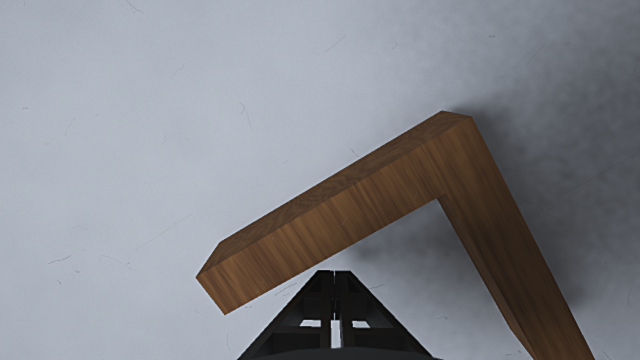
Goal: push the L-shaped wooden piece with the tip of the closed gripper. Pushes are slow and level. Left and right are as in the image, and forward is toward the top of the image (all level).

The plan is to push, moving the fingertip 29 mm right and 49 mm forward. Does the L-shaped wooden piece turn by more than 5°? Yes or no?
Yes

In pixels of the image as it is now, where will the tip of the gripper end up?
[429, 138]

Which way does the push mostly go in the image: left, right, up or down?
up

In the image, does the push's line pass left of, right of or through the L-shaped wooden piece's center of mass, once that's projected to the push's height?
Left of it

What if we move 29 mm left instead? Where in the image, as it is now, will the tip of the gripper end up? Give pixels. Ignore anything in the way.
[250, 279]

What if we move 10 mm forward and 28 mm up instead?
[336, 302]
